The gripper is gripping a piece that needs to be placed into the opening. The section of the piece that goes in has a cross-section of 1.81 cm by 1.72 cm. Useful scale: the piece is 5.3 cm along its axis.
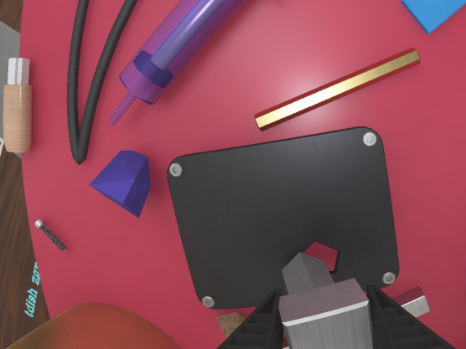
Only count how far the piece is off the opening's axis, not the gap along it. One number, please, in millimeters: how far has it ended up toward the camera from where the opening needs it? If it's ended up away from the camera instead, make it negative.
-3.3 mm
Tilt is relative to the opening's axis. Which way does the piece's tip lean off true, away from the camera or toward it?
Toward
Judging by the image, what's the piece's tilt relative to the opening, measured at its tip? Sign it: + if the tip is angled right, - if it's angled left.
-11°
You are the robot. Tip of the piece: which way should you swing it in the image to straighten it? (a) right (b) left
a
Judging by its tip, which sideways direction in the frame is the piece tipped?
Left
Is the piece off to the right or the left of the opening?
It's off to the left.
